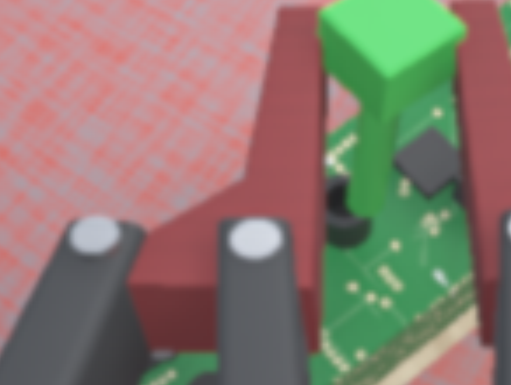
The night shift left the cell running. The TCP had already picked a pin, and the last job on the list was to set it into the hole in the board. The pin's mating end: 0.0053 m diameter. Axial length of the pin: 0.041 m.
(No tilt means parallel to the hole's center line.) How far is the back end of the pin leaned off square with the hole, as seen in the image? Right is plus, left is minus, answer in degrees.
5°
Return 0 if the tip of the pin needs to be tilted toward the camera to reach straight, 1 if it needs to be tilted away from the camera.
1
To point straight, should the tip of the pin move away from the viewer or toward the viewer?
away
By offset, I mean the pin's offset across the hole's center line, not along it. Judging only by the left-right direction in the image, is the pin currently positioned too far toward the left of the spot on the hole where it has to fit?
No
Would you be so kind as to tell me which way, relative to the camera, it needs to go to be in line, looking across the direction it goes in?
Away from the camera
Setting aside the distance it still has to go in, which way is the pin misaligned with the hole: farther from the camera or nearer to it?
Nearer
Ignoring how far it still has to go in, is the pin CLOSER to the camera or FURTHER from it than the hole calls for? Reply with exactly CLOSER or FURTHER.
CLOSER
